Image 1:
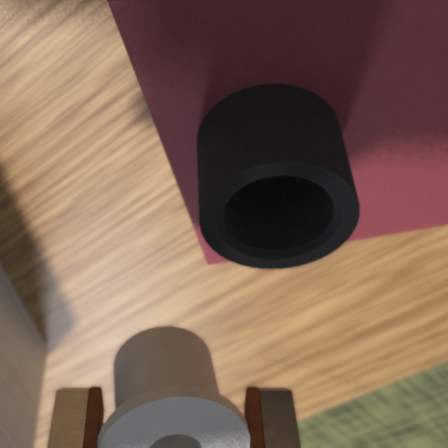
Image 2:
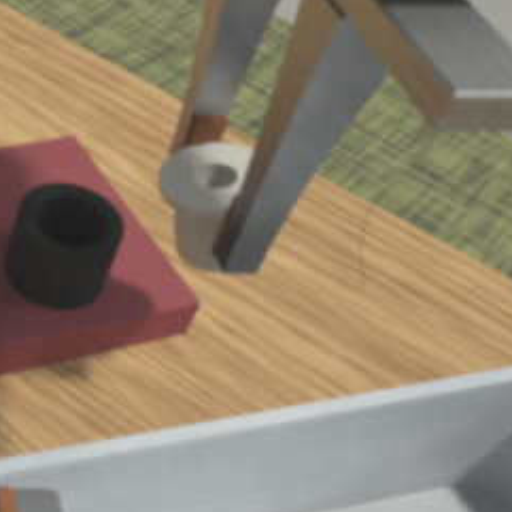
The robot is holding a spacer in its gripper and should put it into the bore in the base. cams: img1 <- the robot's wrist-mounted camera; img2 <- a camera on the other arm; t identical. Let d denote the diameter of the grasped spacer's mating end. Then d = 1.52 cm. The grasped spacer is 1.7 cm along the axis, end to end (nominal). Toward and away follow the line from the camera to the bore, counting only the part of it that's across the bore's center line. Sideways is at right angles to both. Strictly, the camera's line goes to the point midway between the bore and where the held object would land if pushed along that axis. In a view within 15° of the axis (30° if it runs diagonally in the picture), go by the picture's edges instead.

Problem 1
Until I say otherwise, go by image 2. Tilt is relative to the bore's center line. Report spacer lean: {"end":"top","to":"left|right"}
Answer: {"end":"top","to":"left"}
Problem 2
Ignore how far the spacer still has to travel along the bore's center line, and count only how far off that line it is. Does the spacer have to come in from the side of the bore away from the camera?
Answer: No
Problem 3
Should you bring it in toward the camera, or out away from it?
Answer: Out away from it
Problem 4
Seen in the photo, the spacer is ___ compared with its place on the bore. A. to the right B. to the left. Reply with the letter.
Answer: A
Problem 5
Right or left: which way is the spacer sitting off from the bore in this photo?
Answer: right
